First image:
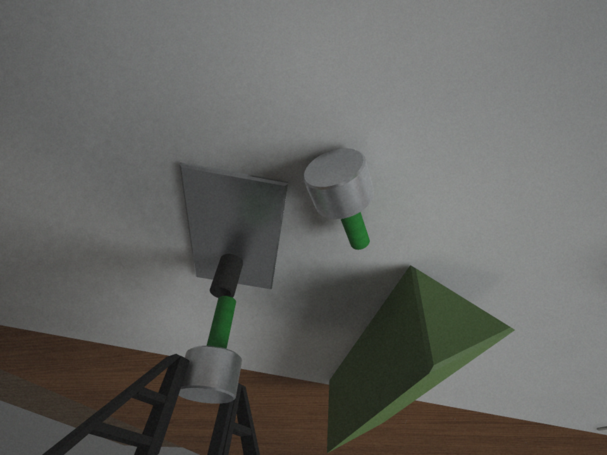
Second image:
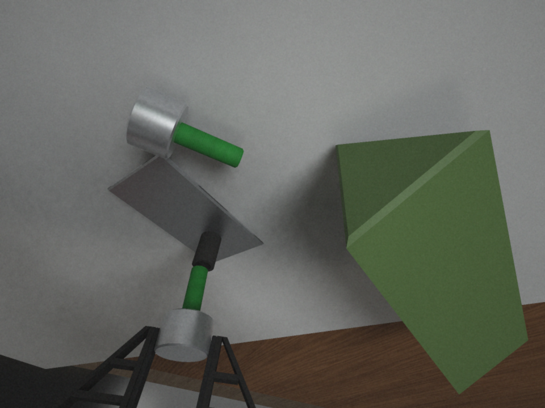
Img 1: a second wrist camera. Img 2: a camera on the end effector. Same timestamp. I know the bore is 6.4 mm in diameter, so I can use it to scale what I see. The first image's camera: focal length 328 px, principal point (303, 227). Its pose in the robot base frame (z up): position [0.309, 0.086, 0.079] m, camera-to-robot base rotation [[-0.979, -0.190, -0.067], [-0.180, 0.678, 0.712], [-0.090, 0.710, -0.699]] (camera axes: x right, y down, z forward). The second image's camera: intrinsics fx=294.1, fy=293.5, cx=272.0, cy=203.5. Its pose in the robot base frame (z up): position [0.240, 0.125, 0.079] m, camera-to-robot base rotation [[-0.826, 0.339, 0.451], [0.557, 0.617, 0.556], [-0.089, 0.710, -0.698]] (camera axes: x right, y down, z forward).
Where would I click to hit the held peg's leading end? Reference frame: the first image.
(227, 299)
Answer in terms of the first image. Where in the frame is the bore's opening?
(222, 292)
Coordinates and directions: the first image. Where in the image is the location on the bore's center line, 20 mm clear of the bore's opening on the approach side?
(205, 346)
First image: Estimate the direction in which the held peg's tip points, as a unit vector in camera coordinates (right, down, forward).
[0.05, -0.75, 0.66]
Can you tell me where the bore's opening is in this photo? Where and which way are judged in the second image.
(203, 265)
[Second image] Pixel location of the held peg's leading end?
(200, 269)
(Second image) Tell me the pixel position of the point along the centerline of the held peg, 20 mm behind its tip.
(188, 321)
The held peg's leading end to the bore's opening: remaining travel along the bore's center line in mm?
4.2 mm
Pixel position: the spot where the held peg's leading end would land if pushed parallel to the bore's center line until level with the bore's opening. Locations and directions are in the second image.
(202, 259)
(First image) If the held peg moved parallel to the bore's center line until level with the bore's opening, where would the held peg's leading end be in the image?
(230, 289)
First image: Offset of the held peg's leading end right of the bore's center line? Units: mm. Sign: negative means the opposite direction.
+2.5
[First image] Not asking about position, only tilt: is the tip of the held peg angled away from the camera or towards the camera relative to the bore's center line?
Towards
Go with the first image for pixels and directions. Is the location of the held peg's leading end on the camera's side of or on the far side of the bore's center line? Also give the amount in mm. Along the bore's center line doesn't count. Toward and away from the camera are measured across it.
3.6 mm to the camera's side
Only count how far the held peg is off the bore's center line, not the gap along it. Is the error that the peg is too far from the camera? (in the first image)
No
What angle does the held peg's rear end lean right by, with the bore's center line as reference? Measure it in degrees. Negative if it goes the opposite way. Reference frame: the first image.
+3
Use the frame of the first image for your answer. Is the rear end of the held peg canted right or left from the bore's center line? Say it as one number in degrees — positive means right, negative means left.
+3
